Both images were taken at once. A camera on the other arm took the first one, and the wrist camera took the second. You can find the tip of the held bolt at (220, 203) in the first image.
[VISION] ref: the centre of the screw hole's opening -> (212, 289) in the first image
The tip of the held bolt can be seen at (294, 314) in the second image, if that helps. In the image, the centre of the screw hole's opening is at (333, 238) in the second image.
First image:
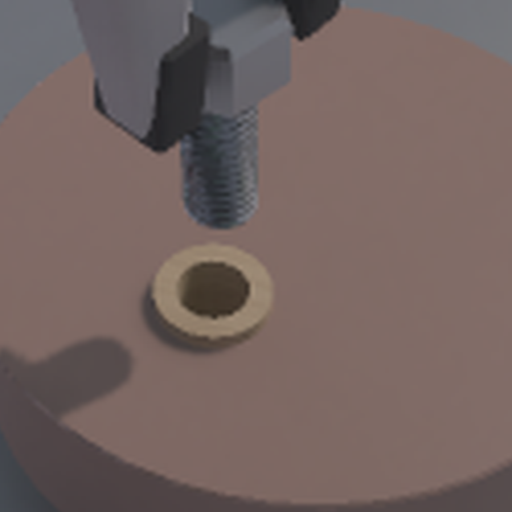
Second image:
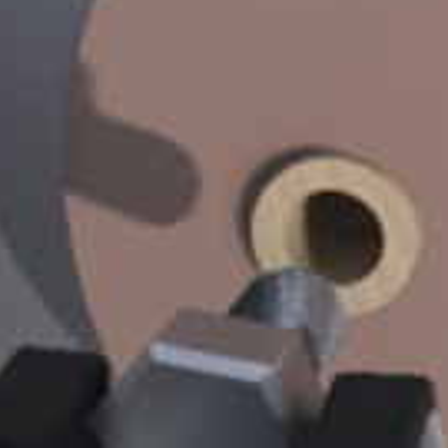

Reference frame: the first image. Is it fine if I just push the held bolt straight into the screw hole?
Not yet. Shift the held bolt 1.4 mm left and 1.3 mm farther from the camera. Then slide it straight in.
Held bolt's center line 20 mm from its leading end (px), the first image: (217, 93)
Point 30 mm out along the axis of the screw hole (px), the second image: (269, 331)
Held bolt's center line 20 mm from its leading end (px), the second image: (242, 389)
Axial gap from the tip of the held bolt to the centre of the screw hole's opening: 19.5 mm
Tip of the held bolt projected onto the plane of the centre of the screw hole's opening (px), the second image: (333, 255)
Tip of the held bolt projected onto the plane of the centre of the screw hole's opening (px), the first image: (222, 296)
